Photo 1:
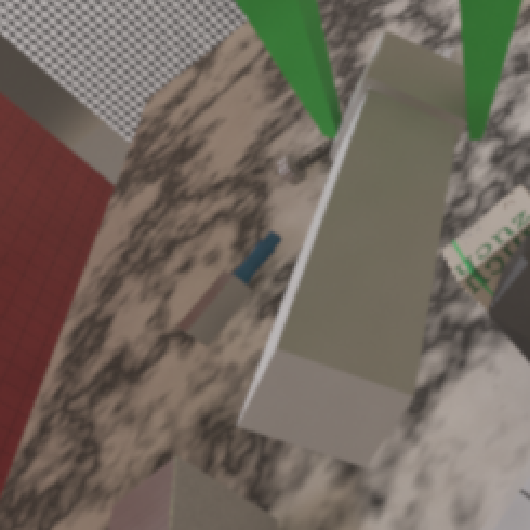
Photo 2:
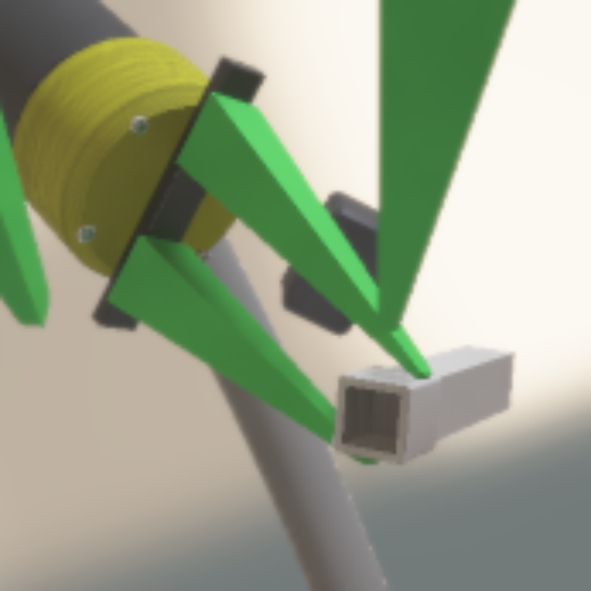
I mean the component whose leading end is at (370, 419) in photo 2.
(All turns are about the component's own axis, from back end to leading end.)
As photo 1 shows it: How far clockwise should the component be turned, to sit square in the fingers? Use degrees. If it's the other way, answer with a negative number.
-26
